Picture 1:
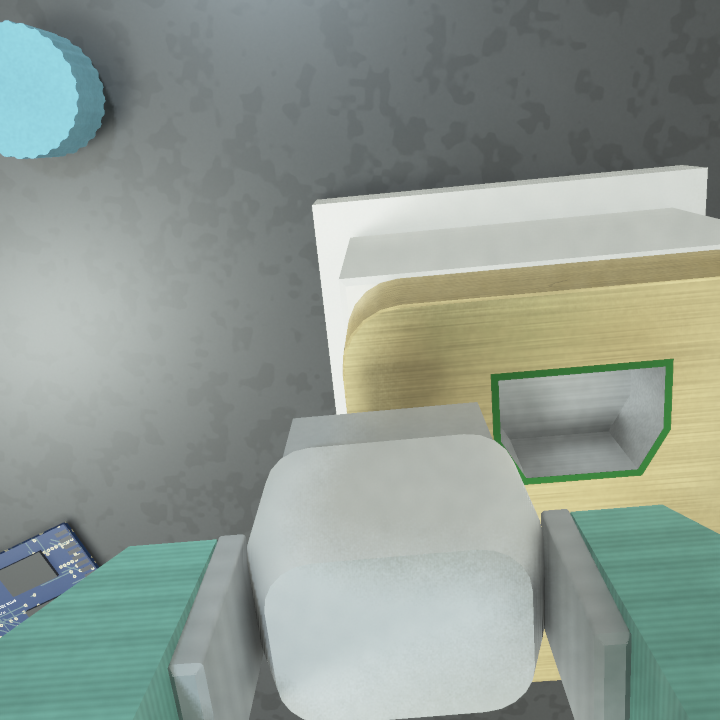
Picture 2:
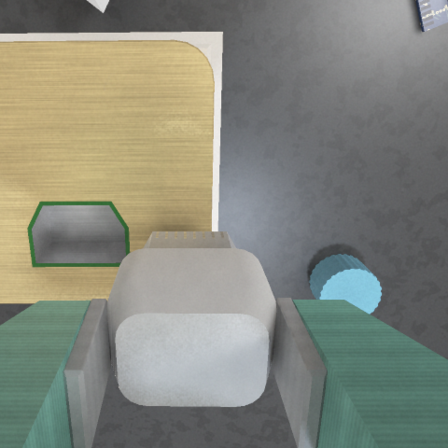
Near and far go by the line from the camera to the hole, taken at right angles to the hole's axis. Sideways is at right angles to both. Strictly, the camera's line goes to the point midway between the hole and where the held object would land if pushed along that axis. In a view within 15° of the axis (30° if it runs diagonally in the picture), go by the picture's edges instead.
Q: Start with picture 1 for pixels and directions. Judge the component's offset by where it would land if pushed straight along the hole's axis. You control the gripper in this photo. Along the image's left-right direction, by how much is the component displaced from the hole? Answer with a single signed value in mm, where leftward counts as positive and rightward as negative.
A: +24 mm
